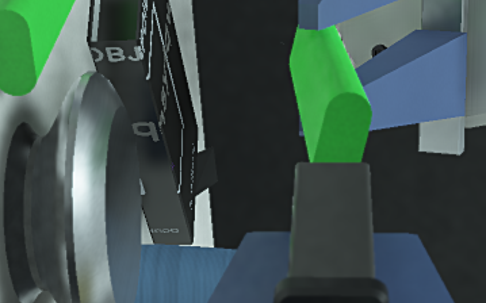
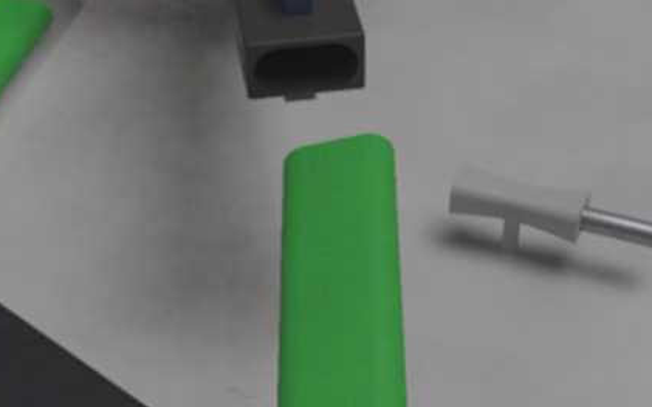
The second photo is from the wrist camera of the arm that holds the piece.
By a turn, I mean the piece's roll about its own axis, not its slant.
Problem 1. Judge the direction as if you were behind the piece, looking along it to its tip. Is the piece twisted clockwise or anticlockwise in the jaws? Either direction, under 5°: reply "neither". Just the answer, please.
Anticlockwise
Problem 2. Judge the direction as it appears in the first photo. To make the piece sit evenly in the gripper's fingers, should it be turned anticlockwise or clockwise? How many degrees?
13.6° anticlockwise
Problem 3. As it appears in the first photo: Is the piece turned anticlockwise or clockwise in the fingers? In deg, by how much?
13.6° clockwise
